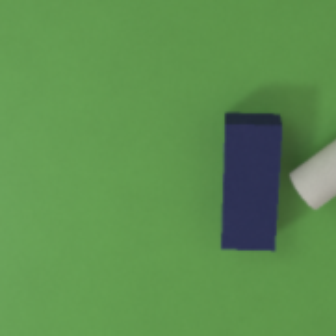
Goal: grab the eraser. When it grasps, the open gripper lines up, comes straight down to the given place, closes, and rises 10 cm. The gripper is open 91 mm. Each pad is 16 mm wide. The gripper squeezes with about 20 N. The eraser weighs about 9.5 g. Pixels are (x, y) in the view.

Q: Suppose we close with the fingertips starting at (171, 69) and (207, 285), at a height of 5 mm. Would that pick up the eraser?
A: No
